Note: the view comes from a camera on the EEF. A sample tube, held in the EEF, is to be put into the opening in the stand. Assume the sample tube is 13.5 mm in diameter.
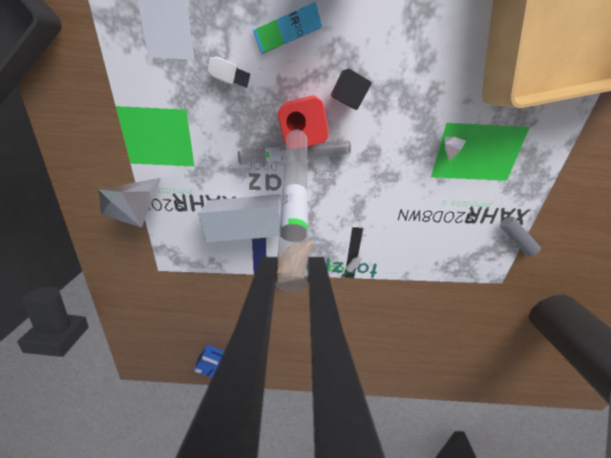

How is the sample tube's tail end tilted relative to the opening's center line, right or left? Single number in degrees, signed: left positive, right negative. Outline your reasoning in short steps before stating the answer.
Tip at (296, 138)
50 mm back along its center line: (295, 188)
If it were straight, that would be at (295, 155)
The difference has a component of 0.9 px left
At about 1.9 px/mm, that's 0.9 / 1.9 = 0.5 mm
Its tail end leans asin(0.5 / 50) = 1° that way, so its tip points right
Final answer: 1
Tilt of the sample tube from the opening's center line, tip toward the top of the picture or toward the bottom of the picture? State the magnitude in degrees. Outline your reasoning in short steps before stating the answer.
Tip at (296, 138)
50 mm back along its center line: (295, 188)
If it were straight, that would be at (295, 155)
The difference has a component of 34.1 px toward the bottom of the picture
At about 1.87 px/mm, that's 34.1 / 1.87 = 18.2 mm
Its tail end leans asin(18.2 / 50) = 21° that way, so its tip points toward the top of the picture
Final answer: 21 deg up
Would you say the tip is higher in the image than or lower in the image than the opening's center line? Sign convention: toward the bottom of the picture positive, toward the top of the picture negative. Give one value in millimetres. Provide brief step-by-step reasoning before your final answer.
Tip at (296, 138), opening at (296, 122)
Gap along the axis ≈ 41.0 mm
Pushed straight in, it lands at (297, 129)
Its miss has a component of 7.3 px toward the bottom of the picture
Scale that way ≈ 1.35 px/mm
Offset = 7.3 / 1.35 = 5.4 mm
Final answer: 5.4
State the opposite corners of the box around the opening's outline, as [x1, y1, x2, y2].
[286, 111, 306, 132]
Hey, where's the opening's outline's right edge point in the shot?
(306, 122)
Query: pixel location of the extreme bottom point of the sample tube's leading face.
(296, 146)
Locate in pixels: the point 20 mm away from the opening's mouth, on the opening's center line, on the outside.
(295, 125)
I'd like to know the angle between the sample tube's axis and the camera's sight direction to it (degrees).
31
